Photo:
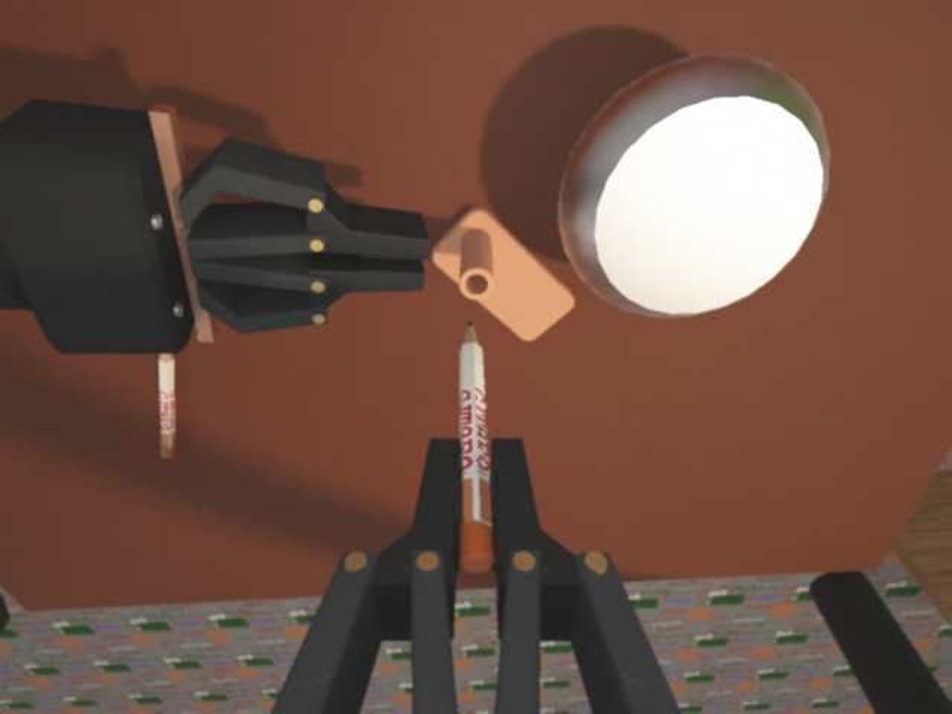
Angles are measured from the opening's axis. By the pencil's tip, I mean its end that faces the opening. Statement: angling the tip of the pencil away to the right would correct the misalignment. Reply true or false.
true
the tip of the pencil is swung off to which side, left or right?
left
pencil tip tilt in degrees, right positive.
-2
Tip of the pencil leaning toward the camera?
Yes
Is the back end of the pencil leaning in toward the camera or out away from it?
away
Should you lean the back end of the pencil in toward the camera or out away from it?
toward
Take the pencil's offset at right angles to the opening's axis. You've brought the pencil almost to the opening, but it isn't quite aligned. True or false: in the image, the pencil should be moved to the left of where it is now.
False
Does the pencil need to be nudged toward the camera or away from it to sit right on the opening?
Toward it
